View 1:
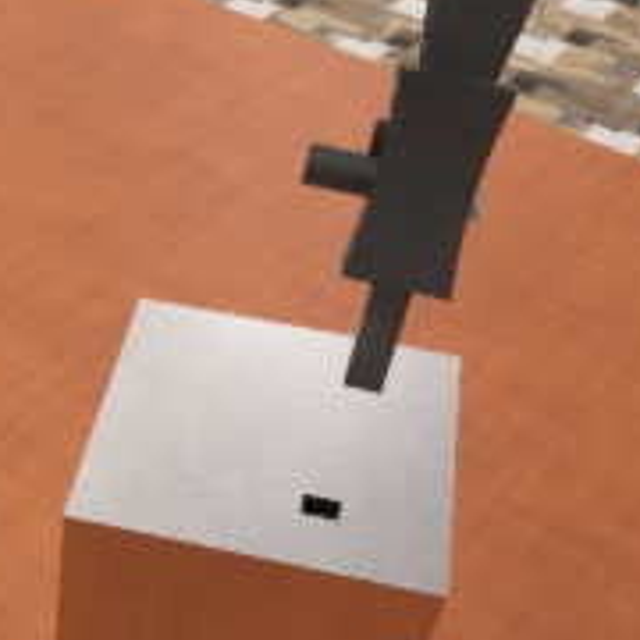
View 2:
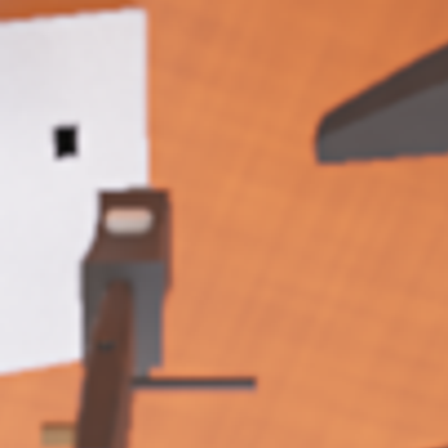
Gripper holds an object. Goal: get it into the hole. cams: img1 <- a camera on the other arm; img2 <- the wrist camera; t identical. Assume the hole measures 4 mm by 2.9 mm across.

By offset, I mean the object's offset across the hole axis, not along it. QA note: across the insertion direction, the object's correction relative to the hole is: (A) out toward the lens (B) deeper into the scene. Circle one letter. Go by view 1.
B
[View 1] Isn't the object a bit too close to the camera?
Yes
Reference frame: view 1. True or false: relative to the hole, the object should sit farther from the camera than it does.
True
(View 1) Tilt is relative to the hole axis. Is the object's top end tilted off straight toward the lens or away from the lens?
Away from the lens, 21 degrees.
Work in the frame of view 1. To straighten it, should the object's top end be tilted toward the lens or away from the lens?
Toward the lens, 21 degrees.
